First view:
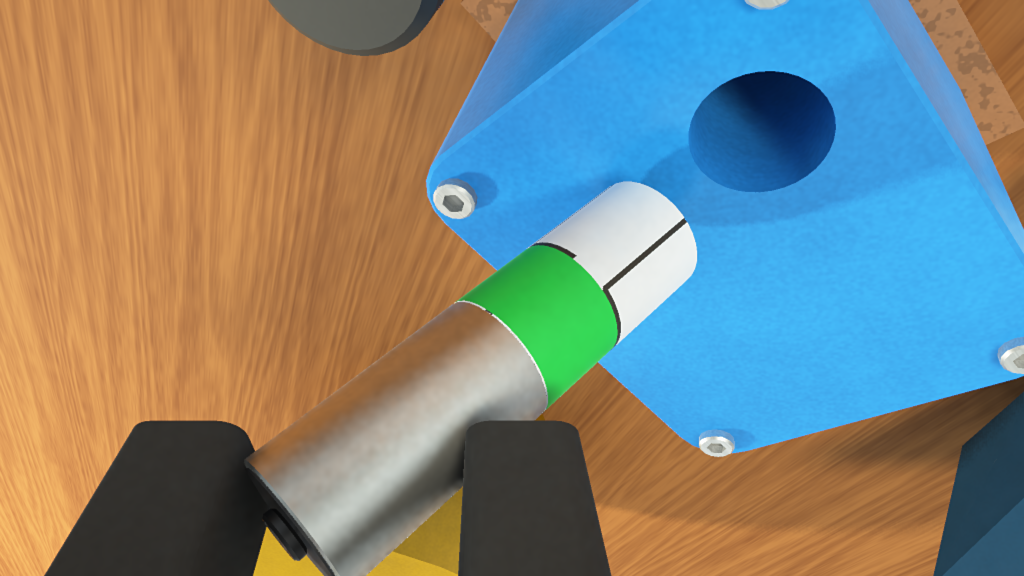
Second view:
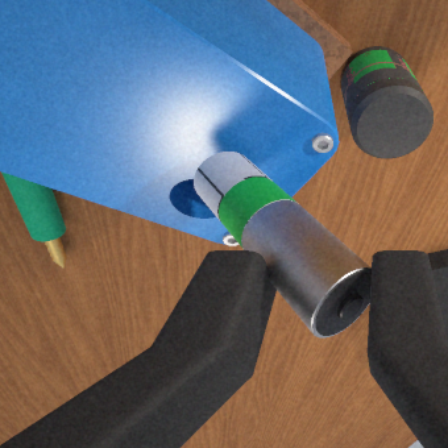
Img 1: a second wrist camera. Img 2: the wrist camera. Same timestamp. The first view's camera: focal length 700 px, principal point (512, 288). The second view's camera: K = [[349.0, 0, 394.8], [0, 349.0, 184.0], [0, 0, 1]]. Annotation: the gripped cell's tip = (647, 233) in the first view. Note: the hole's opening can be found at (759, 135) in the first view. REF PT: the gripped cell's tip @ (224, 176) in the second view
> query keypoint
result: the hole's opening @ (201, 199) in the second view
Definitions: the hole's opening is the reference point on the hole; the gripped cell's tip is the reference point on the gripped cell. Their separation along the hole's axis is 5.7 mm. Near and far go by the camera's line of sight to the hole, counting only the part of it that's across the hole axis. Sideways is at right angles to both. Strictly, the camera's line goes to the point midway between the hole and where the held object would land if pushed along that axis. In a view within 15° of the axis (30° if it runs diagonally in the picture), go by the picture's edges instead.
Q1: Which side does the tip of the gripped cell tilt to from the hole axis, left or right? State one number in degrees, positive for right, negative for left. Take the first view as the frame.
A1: 32
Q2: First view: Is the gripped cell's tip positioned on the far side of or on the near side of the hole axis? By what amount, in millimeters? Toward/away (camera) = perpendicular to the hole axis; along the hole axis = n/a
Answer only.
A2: 9.8 mm to the far side
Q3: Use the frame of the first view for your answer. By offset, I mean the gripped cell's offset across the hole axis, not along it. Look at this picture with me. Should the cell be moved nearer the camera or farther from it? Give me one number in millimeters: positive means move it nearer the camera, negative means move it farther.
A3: +9.8 mm
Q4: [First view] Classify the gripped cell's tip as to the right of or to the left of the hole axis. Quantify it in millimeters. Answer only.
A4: 11.9 mm left
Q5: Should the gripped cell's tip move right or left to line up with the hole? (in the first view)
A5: right
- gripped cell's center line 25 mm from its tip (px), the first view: (498, 357)
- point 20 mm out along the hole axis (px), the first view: (765, 254)
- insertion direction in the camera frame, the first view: [0.22, -0.69, 0.69]
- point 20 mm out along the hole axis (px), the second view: (186, 257)
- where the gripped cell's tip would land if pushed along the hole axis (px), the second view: (227, 162)
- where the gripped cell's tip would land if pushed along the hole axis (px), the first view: (651, 204)
